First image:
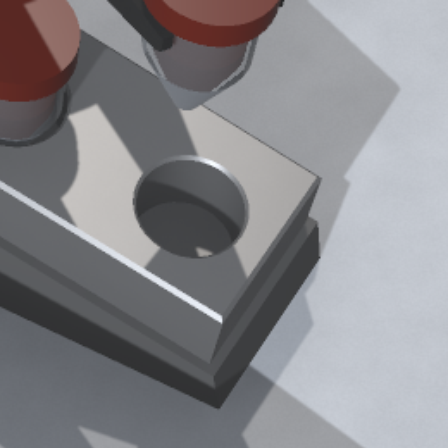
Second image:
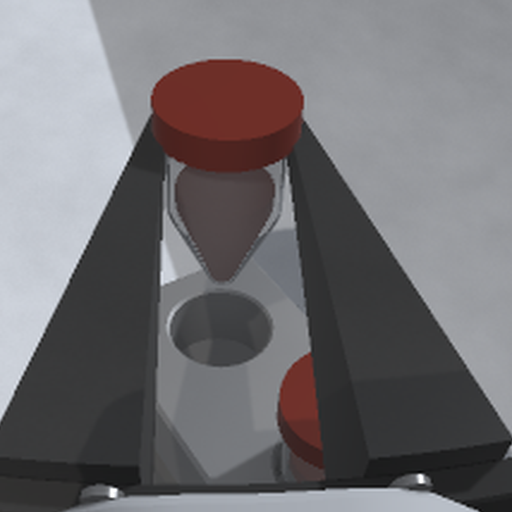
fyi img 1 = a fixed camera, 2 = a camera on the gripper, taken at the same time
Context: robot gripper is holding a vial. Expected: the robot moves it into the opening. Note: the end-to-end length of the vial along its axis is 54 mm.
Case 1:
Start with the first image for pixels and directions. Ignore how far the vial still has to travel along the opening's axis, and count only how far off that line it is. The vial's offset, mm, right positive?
-7.4 mm
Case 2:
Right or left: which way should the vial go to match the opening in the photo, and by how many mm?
Right, 7.4 mm
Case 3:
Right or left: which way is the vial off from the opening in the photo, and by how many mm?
Left, 7.4 mm
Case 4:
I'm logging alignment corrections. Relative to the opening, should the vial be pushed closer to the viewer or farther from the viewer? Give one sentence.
It should be pushed closer to the viewer.
